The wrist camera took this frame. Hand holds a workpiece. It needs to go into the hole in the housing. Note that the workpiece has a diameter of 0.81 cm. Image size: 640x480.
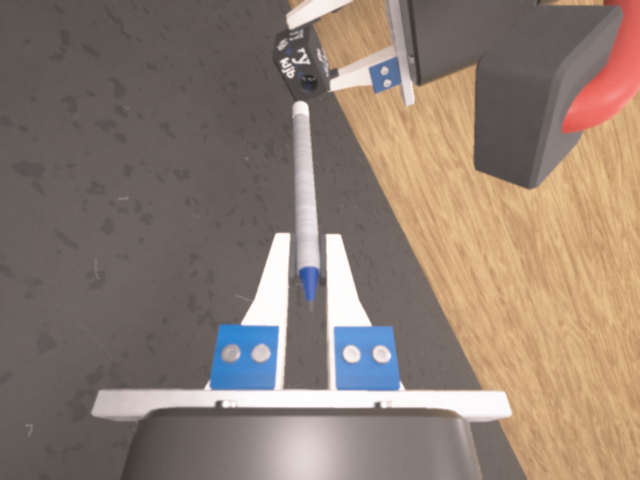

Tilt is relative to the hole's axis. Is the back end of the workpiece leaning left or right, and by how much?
Right, 3°

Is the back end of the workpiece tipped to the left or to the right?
right

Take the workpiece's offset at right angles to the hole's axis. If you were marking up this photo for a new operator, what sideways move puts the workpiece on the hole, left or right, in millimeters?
Right, 4.1 mm

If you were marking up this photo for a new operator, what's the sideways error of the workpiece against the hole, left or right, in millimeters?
Left, 4.1 mm

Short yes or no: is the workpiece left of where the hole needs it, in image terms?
Yes

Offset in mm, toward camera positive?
-2.0 mm
